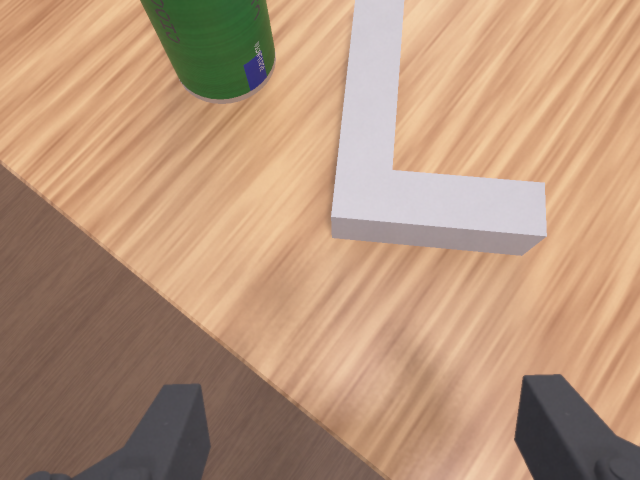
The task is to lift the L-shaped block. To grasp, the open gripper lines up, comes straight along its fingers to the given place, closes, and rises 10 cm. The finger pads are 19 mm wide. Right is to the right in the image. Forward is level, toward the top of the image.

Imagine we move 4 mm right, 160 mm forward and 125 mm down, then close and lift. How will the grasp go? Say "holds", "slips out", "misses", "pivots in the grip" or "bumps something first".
holds
